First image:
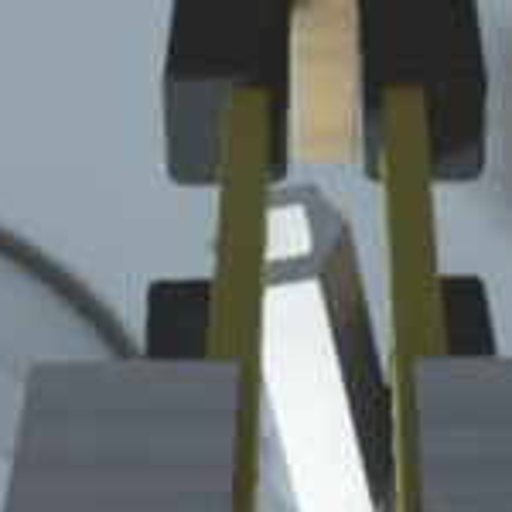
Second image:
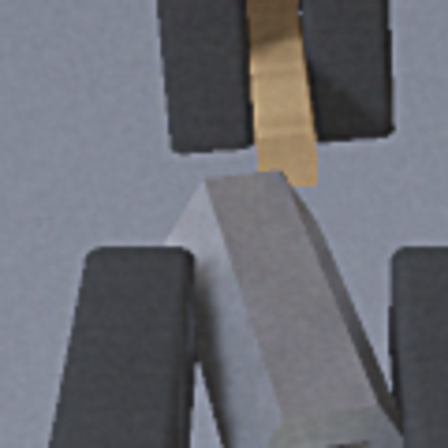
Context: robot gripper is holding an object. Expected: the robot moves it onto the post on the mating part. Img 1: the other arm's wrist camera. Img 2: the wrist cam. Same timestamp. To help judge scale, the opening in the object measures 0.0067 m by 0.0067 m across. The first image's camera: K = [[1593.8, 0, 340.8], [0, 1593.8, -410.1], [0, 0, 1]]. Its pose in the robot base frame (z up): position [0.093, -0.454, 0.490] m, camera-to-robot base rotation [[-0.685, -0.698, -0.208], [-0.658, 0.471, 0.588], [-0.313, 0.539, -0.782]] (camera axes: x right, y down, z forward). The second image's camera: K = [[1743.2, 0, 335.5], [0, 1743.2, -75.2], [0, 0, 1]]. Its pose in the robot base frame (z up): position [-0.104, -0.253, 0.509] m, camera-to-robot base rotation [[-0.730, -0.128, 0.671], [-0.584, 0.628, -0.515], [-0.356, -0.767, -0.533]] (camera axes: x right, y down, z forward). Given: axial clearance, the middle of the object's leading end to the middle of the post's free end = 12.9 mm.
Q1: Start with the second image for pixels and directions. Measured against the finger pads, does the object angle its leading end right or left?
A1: left

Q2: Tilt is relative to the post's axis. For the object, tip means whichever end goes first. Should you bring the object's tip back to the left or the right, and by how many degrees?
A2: The right, 9°

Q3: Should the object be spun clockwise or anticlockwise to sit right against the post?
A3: anticlockwise

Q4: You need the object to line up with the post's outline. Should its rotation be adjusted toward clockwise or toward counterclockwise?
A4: It should be adjusted toward counterclockwise.
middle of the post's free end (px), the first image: (325, 138)
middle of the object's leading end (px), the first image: (277, 233)
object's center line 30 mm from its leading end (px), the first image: (324, 424)
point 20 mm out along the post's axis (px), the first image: (326, 279)
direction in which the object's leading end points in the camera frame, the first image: [-0.16, -0.90, -0.42]
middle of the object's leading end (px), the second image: (242, 231)
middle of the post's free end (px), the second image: (287, 162)
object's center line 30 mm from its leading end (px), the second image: (309, 421)
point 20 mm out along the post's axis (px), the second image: (297, 269)
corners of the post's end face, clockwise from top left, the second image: (255, 138), (315, 133), (318, 185), (259, 190)
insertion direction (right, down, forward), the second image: [-0.08, -0.39, 0.92]
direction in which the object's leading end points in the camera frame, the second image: [-0.24, -0.37, 0.90]
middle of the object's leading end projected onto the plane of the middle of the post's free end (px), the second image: (238, 163)
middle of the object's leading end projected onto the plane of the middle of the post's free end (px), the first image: (275, 140)

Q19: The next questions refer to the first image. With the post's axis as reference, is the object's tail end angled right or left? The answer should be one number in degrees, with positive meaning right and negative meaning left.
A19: 9

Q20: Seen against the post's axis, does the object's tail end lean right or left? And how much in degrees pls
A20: right, 9°
